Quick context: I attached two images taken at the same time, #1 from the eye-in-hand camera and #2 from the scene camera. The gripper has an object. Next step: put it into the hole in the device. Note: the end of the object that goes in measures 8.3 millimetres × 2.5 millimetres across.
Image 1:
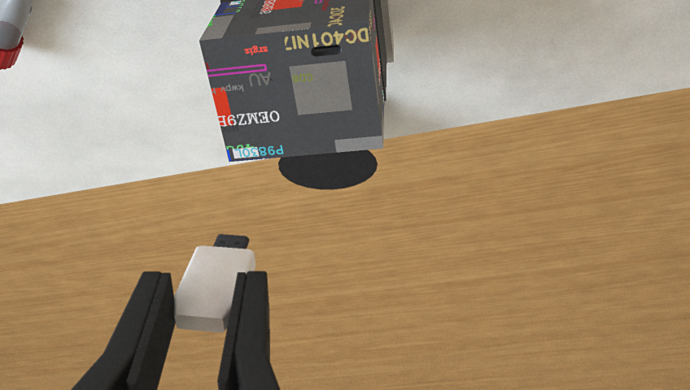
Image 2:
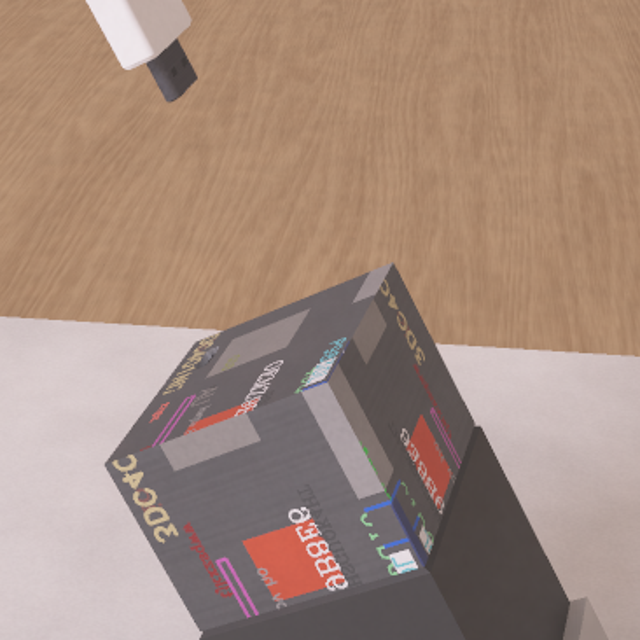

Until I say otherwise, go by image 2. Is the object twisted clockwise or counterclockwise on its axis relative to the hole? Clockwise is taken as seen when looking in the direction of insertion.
clockwise

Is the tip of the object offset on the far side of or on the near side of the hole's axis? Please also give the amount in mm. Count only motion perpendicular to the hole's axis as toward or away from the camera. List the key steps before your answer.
Image 2: leading end at (183, 90), hole at (207, 357)
Image 1: leading end at (233, 238), hole at (326, 50)
Let g be the gap along the axis, d the offset away from image 2's camera, and s the offset to the right in image 2
s ≈ 16.1 mm
In image 2 it looks 34.7 mm out along the axis: 0.97 g + 0.25 d - 0.01 s = 34.7
In image 1 it looks 49.9 mm out along the axis: 0.38 g - 0.64 d + 0.67 s = 49.9
Solving: g = 44.8 mm, d = -34.5 mm
=> near side, 34.5 mm
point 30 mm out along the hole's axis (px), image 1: (316, 98)
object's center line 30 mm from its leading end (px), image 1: (199, 323)
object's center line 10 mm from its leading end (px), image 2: (149, 27)
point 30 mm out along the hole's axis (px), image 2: (122, 203)
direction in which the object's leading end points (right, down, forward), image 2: [0.49, 0.81, 0.31]
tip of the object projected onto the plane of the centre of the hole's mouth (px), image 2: (324, 359)
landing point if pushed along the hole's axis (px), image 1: (260, 150)
